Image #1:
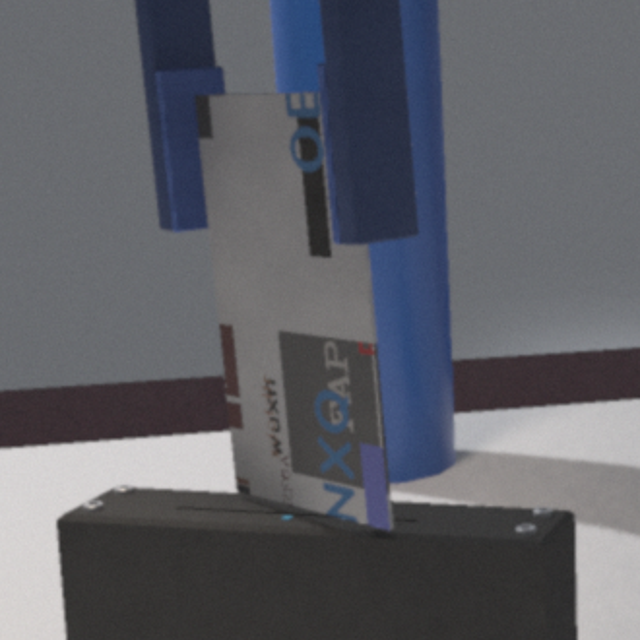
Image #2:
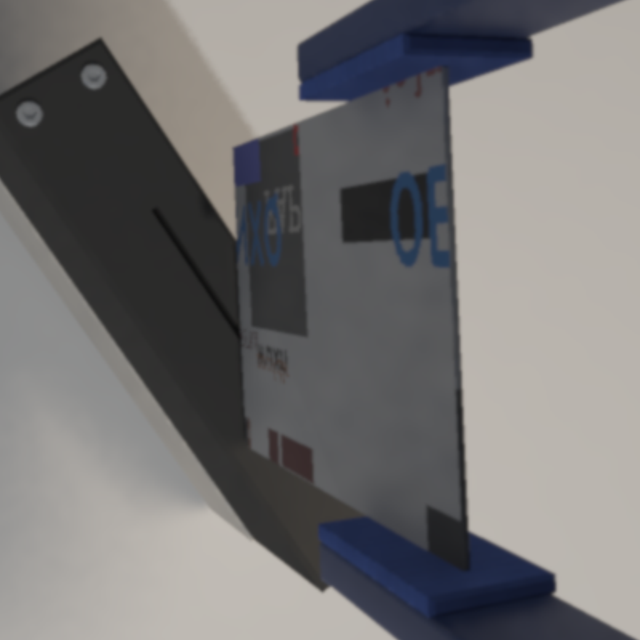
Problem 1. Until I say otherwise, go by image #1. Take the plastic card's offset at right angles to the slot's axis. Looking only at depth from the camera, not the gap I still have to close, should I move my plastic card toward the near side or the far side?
Toward the far side.

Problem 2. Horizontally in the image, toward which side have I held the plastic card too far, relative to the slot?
The right.

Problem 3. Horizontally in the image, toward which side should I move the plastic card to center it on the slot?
The left.

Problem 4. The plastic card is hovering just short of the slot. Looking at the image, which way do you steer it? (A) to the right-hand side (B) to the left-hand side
B

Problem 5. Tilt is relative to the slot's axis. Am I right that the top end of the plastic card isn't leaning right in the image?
Yes
